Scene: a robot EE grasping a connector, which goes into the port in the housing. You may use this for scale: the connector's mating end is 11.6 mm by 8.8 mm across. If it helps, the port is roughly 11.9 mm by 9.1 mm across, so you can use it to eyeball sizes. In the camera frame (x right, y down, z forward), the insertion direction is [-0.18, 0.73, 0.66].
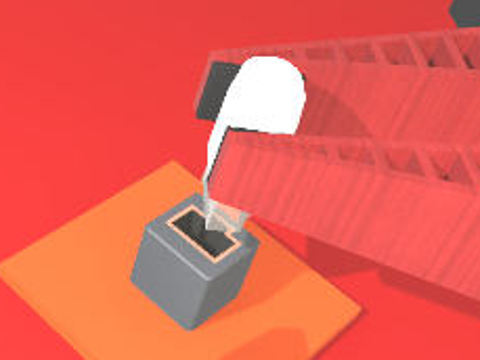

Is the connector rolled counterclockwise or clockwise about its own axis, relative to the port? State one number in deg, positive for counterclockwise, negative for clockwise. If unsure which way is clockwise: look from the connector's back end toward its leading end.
-43

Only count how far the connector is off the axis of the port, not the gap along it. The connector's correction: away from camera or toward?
Away from the camera.

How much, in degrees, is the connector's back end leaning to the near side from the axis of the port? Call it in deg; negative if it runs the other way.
14

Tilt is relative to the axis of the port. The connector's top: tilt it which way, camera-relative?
Away from the camera.

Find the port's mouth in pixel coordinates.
(203, 233)

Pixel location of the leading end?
(220, 205)

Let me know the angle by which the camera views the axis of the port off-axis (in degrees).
45

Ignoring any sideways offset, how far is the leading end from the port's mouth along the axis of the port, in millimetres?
12 mm

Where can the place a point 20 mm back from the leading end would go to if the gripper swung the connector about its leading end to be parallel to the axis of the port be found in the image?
(248, 128)

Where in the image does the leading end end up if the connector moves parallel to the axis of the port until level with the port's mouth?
(205, 247)
